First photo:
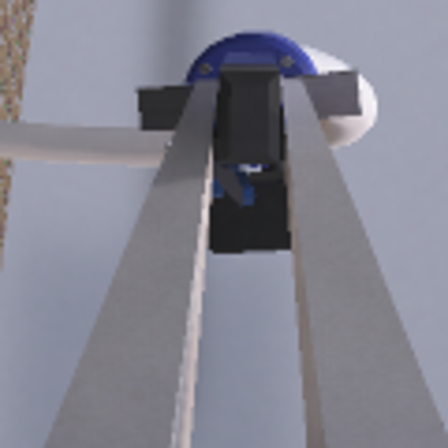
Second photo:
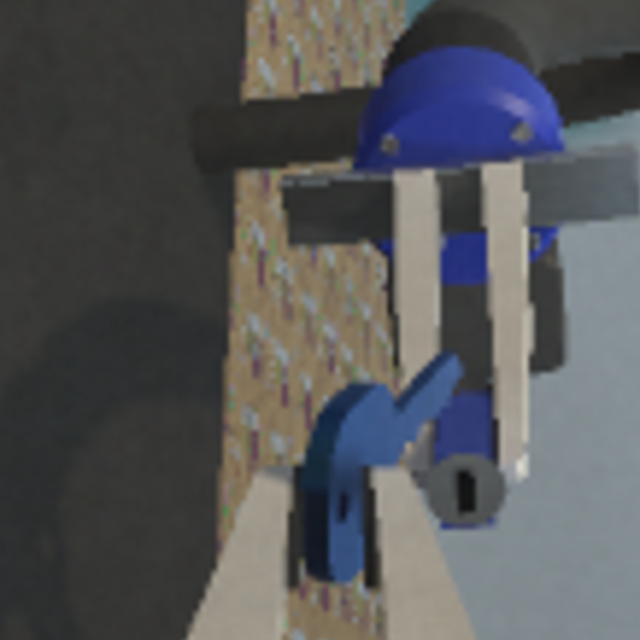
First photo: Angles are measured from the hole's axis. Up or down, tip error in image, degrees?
Down 2°
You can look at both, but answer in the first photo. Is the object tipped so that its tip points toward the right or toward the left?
Its tip points toward the right.
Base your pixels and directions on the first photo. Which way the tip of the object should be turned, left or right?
It should be turned to the left.
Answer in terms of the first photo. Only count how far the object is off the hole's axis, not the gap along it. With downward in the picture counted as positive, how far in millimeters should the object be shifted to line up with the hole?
-24.8 mm
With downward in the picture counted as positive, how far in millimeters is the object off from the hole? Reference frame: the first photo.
+24.8 mm
